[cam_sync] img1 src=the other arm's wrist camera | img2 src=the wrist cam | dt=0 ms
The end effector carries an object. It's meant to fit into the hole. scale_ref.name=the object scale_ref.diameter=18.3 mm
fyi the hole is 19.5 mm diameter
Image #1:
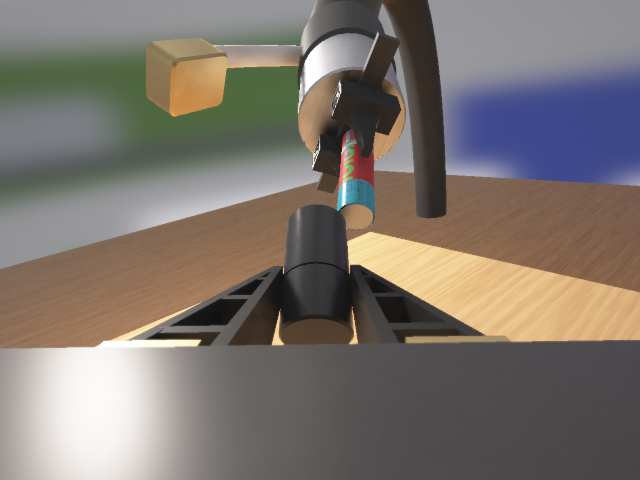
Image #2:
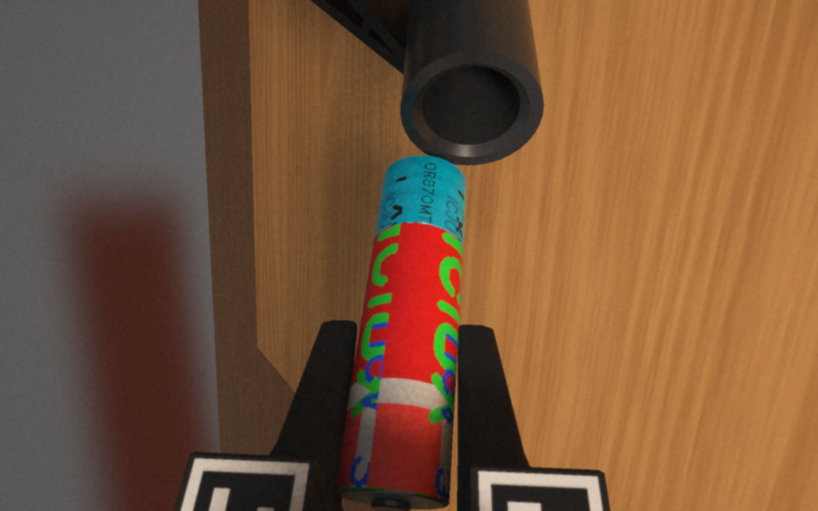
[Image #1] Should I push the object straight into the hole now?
Not yet. Tilt the object's back end 5.0° left, pivoting on its tip. Shift the object 18.8 mm left and 2.2 mm to the far side. Then slide it straight in.
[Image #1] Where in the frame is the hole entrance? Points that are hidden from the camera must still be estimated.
[316, 226]
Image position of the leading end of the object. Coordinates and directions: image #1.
[355, 217]
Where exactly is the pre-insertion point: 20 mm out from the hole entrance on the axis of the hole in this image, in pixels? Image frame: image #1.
[317, 199]
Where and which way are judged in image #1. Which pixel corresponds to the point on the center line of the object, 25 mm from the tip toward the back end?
[356, 183]
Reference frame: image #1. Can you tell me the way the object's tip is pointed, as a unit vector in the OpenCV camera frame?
[-0.08, 0.74, -0.67]
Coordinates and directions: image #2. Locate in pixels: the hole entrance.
[471, 114]
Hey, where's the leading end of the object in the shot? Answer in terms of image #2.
[424, 182]
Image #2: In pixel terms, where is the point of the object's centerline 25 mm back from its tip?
[414, 280]
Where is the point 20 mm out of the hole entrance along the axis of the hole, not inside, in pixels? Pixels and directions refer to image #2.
[473, 188]
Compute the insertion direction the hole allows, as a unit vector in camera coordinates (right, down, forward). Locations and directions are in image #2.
[0.05, -0.81, 0.59]
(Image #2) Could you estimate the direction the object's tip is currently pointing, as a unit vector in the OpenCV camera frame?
[0.10, -0.85, 0.52]
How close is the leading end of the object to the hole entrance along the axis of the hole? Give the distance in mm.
2.9 mm
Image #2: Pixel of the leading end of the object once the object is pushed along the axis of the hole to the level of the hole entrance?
[425, 173]
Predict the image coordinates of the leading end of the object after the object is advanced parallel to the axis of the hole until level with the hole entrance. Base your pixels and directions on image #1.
[356, 221]
